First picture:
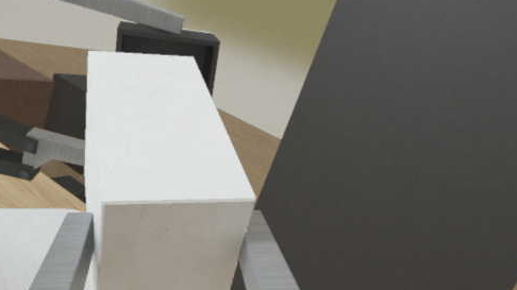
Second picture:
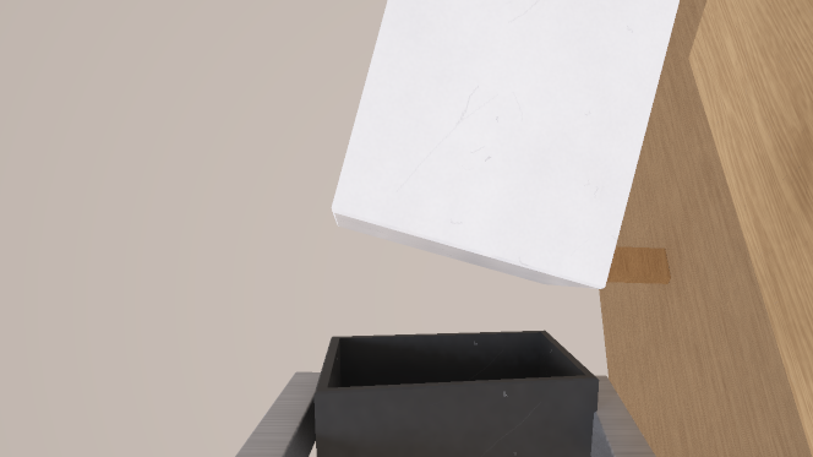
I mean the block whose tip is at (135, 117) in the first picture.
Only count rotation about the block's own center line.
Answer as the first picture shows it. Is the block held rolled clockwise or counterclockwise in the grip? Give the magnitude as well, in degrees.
7° clockwise

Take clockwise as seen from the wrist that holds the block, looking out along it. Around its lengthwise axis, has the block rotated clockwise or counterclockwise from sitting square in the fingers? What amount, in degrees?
7° clockwise
